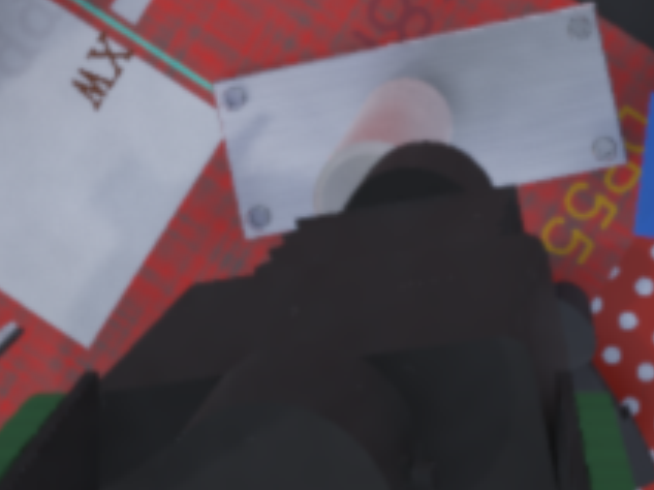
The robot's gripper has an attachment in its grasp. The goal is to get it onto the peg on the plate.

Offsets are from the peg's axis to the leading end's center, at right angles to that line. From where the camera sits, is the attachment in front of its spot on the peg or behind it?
in front
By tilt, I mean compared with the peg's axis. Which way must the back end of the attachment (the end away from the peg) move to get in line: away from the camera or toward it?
Toward it
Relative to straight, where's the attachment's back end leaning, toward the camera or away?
It's leaning away from the camera.
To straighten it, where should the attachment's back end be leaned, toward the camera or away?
It should be leaned toward the camera.
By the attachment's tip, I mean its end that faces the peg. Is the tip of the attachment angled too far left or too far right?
Too far right
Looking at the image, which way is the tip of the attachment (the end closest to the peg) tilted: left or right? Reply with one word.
right
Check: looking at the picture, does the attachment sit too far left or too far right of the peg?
Too far right
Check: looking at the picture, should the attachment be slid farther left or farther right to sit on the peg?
Farther left
